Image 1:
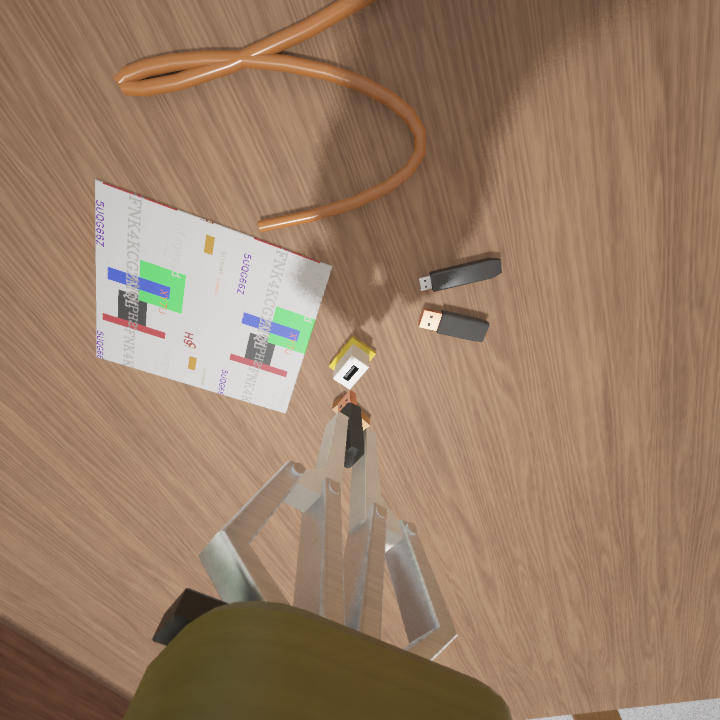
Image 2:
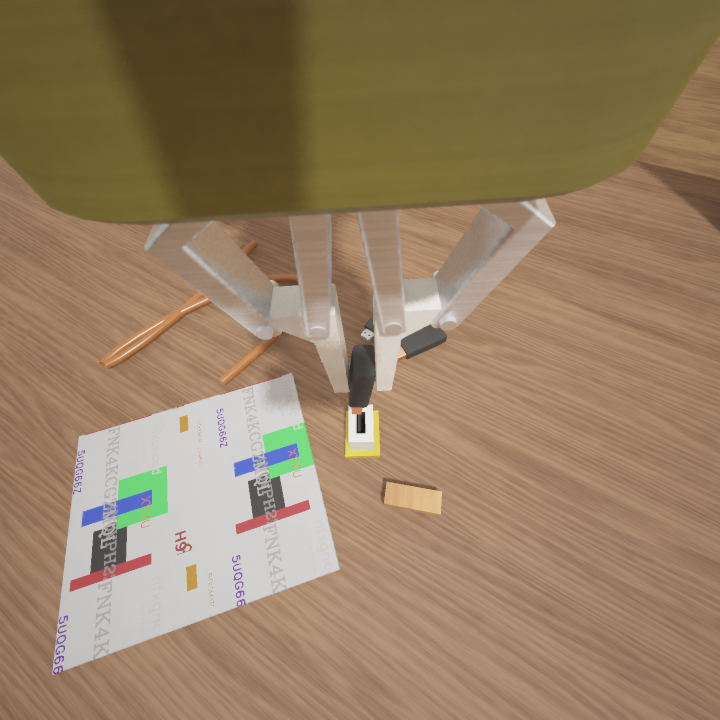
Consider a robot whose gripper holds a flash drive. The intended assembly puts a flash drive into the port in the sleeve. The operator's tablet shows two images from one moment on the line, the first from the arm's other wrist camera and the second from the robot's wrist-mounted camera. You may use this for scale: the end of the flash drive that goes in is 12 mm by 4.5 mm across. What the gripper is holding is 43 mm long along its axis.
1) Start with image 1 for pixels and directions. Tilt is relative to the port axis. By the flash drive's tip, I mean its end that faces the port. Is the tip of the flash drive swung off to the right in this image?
No.

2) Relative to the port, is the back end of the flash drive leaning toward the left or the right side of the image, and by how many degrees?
Toward the right side, 6 degrees

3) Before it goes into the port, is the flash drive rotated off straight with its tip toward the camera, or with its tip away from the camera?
It's rotated with its tip toward the camera.

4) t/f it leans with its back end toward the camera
false

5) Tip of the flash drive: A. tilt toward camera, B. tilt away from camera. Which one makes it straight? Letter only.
B
